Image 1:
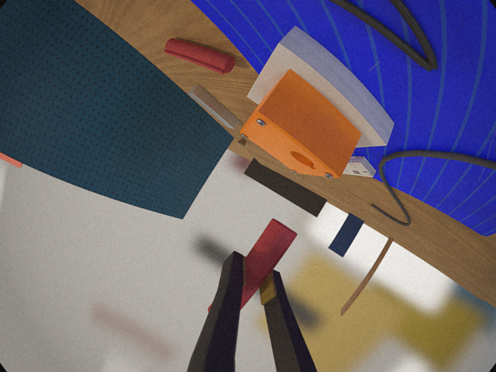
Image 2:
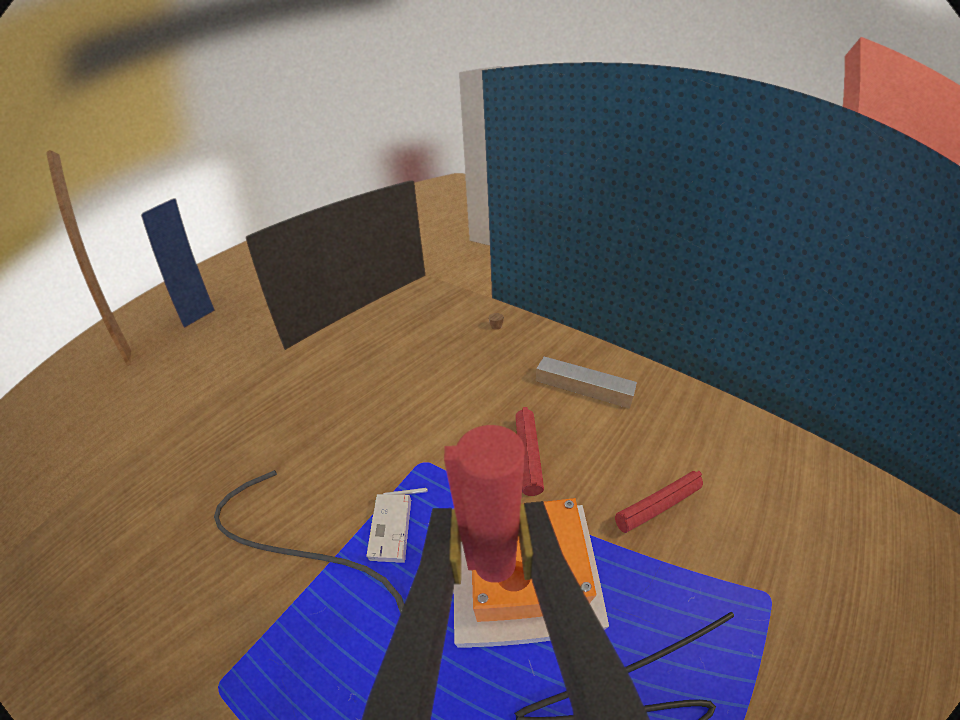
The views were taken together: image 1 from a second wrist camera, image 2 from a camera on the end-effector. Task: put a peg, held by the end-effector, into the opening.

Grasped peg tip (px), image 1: [283, 225]
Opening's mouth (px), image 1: [301, 159]
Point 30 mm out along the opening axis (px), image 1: [279, 196]
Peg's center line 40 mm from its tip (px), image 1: [250, 273]
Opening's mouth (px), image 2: [513, 575]
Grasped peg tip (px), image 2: [495, 564]
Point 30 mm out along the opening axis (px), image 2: [515, 556]
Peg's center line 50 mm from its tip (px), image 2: [492, 512]
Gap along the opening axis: 44.4 mm
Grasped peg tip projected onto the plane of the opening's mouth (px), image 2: [496, 591]
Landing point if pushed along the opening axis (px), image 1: [318, 167]
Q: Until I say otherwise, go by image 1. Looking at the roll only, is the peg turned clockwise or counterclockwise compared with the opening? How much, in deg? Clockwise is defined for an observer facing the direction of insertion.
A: 0.0°
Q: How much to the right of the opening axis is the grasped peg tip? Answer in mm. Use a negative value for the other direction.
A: 13.0
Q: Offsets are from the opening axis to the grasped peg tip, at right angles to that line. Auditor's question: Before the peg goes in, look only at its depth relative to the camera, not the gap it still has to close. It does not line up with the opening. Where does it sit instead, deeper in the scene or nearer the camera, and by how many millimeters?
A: Nearer the camera, 3.4 mm
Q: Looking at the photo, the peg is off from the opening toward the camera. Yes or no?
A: Yes
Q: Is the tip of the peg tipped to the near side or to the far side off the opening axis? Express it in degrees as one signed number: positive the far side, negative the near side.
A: 0.0
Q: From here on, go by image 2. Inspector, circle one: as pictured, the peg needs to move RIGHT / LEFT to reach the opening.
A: Right
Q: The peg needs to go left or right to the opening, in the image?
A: Right
